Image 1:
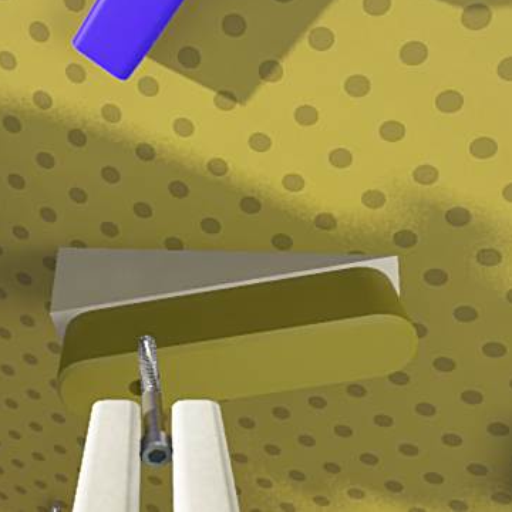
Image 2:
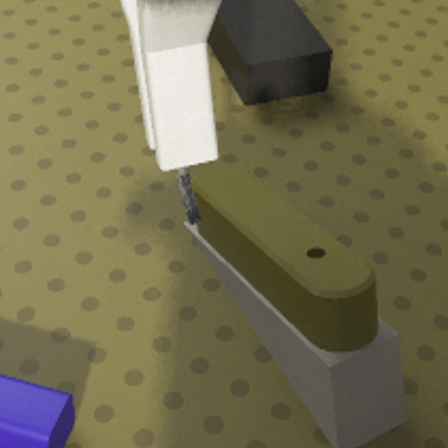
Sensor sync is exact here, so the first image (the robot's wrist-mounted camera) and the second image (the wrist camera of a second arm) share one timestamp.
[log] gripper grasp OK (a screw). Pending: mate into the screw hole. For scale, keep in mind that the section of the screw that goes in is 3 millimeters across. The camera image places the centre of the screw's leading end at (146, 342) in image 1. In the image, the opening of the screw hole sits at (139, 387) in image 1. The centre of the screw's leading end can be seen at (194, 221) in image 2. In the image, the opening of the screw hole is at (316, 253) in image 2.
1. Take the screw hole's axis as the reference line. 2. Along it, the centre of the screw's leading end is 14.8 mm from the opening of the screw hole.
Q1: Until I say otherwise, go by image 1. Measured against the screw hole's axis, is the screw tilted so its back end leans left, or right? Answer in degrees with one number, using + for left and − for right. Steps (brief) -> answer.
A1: Leading end at (146, 342)
20 mm back along its center line: (155, 440)
If it were straight, that would be at (144, 450)
The difference has a component of 11.0 px right
At about 7.26 px/mm, that's 11.0 / 7.26 = 1.5 mm
Its back end leans asin(1.5 / 20) = 4° that way, so its leading end points left
Final answer: -4
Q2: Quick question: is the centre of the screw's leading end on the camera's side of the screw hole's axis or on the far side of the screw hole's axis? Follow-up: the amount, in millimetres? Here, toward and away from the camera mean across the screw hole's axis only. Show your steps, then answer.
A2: Image 1: leading end at (146, 342), screw hole at (139, 387)
Image 2: leading end at (194, 221), screw hole at (316, 253)
Let g be the gap along the axis, d the offset away from image 1's camera, and s the offset to the right in image 1
s ≈ 1.0 mm
In image 1 it looks -7.0 mm out along the axis: 0.75 g + 0.66 d = -7.0
In image 2 it looks -26.4 mm across the axis (right is positive): 0.96 d - 0.29 s = -26.4
Solving: g = 14.6 mm, d = -27.2 mm
Final answer: camera's side, 27.2 mm
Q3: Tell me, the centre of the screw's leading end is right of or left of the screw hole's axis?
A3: right
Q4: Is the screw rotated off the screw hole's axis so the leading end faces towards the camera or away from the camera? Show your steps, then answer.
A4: Leading end at (146, 342)
20 mm back along its center line: (155, 440)
If it were straight, that would be at (144, 450)
The difference has a component of 9.3 px towards the camera
At about 4.89 px/mm, that's 9.3 / 4.89 = 1.9 mm
Its back end leans asin(1.9 / 20) = 5° that way, so its leading end points away from the camera
Final answer: away
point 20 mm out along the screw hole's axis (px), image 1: (137, 478)
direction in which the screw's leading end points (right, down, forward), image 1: [-0.08, -0.36, 0.93]
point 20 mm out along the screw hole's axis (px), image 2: (310, 177)
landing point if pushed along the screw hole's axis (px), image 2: (202, 277)
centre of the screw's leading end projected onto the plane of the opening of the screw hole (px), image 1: (147, 283)
